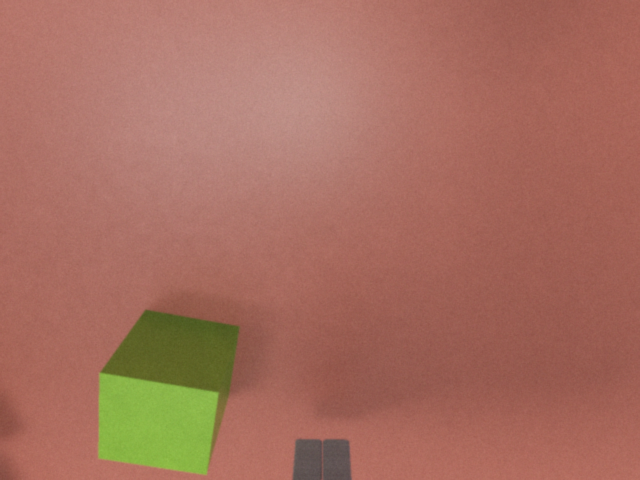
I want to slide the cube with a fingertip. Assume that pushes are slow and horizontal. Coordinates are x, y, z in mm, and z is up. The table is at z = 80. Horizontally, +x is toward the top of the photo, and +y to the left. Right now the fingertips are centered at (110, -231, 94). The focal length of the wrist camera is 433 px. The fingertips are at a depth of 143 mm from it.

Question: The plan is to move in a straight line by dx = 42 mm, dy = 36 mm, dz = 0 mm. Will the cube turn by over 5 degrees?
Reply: Yes
